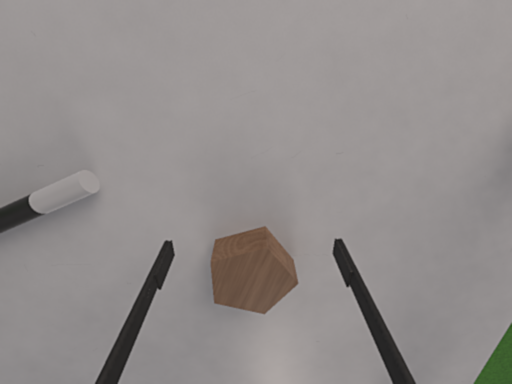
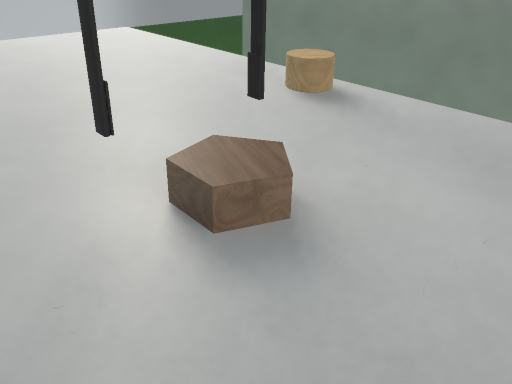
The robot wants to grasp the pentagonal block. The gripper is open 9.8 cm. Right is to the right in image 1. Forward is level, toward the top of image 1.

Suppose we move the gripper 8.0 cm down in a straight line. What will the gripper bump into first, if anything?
The table
